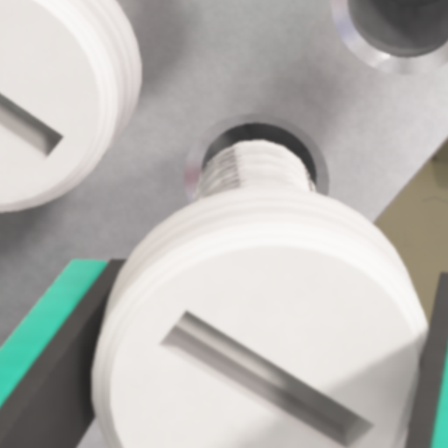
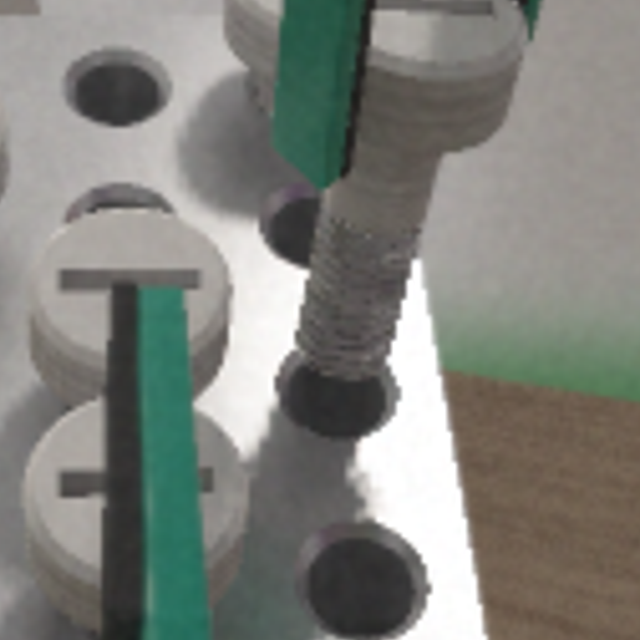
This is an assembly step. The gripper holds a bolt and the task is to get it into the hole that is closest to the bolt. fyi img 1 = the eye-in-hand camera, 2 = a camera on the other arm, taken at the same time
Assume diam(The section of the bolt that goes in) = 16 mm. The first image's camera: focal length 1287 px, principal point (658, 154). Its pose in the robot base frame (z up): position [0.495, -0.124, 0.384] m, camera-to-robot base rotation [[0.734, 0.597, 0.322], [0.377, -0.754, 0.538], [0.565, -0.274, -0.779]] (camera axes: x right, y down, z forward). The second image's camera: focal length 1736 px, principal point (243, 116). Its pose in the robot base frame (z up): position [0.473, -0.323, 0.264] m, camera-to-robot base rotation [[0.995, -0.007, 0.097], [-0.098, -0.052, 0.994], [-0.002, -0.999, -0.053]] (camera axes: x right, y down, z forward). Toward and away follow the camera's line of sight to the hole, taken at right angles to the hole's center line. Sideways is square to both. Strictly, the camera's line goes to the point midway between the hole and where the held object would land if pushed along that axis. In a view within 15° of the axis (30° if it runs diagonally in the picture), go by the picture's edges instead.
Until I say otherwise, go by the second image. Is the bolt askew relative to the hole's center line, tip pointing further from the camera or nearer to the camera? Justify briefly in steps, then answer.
If it were straight, the bolt would be seen about 36° from end-on
It's seen about 47° from end-on
Its back end leans 47 - 36 = 11° further from the camera, so its tip points nearer to the camera
Answer: Nearer
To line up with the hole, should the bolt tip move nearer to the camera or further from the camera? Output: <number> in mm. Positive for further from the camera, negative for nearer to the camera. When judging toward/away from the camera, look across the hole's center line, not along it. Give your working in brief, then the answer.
The second image: tip at (342, 346), hole at (337, 388)
The first image: tip at (255, 194), hole at (257, 180)
Let g be the gap along the axis, d the offset away from the second image's camera, and s the offset to the right in the second image
s ≈ -0.4 mm
In the second image it looks 6.7 mm out along the axis: 0.57 g + 0.82 d = 6.7
In the first image it looks 1.9 mm out along the axis: 0.37 g - 0.8 d + 0.47 s = 1.9
Solving: g = 9.3 mm, d = 1.7 mm
Answer: -1.7
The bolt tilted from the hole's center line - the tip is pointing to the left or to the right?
Left
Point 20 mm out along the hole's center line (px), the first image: (234, 233)
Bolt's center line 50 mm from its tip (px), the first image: (265, 327)
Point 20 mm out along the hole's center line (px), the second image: (351, 314)
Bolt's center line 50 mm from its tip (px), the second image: (400, 91)
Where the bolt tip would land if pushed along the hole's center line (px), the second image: (336, 379)
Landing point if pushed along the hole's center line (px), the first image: (264, 172)
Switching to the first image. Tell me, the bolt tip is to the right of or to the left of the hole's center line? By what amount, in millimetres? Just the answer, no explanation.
Right, 0.5 mm
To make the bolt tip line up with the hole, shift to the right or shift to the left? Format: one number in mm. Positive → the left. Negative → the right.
0.5
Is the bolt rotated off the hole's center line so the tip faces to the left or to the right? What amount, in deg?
Left, 7°
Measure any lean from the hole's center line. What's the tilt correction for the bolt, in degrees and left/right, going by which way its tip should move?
7° right
